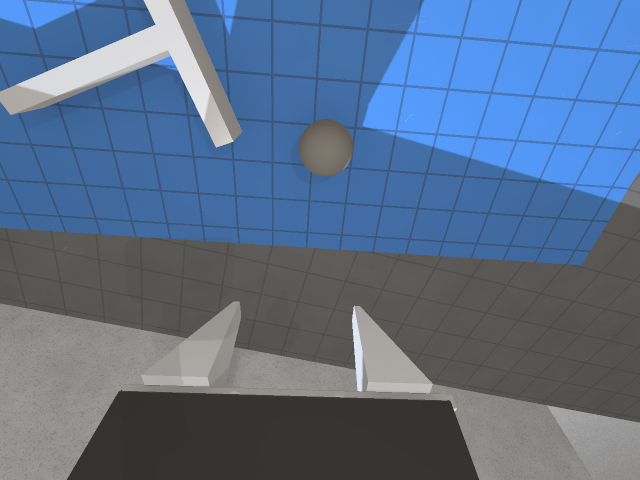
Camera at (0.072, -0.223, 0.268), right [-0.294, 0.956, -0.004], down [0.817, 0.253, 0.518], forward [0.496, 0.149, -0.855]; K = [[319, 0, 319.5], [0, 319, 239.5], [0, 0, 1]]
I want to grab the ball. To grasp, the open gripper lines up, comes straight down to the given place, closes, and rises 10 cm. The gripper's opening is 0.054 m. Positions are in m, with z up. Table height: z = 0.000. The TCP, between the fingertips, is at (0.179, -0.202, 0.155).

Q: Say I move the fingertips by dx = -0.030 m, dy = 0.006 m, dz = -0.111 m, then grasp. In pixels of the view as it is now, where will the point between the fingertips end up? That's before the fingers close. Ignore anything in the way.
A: (325, 175)

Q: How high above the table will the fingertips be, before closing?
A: 0.045 m

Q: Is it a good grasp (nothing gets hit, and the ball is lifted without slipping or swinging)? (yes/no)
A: no
